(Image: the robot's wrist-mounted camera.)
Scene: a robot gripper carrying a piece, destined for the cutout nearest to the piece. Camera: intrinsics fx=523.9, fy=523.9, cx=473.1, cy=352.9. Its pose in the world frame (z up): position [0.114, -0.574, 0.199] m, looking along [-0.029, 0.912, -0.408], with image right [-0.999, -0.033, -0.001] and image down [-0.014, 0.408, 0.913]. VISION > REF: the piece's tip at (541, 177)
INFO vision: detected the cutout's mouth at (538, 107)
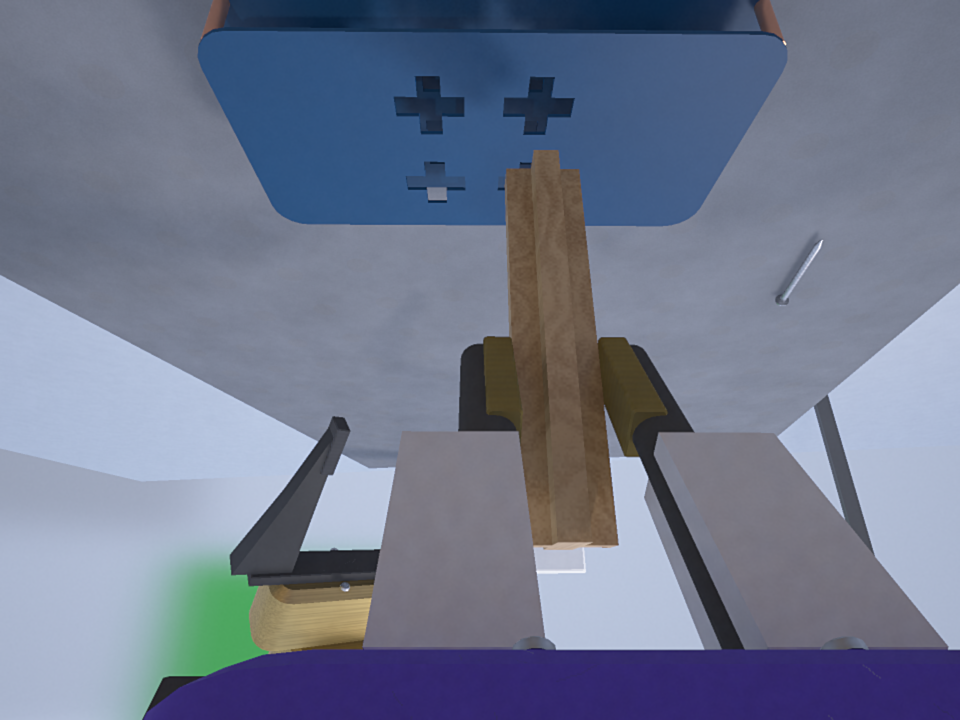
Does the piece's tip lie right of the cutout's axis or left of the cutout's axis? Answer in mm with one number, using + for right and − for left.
-0.6
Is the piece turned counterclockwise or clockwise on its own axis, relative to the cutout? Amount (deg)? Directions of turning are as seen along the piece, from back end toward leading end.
0°
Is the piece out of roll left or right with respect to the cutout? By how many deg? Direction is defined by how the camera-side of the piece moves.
0°
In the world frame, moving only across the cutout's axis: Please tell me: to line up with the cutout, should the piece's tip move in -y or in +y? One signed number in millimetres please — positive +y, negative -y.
-2.9
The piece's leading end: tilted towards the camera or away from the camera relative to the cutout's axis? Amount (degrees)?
0°
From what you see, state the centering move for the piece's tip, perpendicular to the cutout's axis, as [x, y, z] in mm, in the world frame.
[0.0, -2.9, 0.0]
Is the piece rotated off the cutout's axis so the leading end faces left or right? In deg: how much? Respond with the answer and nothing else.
0°
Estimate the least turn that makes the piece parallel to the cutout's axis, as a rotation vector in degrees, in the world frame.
[0, 0, 0]
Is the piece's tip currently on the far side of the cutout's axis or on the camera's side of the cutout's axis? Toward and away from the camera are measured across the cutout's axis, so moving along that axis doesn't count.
far side
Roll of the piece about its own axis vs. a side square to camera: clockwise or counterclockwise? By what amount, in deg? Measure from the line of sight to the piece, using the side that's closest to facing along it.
clockwise, 10°
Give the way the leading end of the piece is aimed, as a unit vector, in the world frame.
[0.00, 0.00, -1.00]
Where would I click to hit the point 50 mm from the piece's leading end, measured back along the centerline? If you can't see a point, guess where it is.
(549, 306)
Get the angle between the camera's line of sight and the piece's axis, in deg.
48°
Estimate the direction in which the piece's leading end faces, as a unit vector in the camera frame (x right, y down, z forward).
[0.00, -0.91, 0.41]
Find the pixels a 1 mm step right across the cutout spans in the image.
2.8
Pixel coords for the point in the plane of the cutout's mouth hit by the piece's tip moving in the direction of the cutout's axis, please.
(537, 114)
